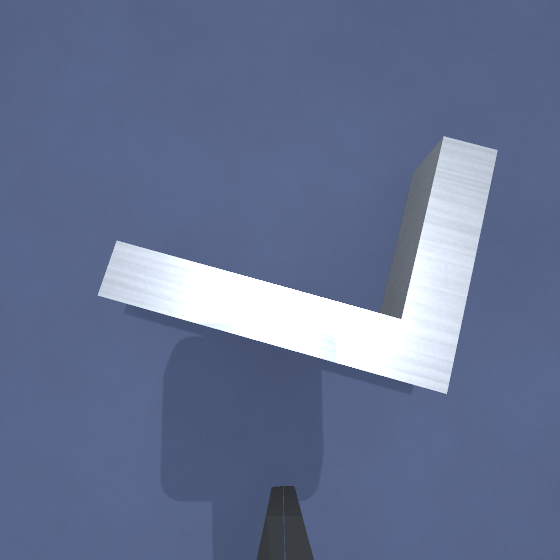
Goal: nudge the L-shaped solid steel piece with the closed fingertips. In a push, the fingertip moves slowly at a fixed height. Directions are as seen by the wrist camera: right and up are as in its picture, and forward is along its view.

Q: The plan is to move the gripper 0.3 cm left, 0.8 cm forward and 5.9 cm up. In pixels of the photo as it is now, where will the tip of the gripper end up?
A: (272, 288)

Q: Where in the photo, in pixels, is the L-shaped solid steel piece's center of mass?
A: (334, 289)

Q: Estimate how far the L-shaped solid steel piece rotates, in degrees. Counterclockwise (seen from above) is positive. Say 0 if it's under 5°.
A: -18
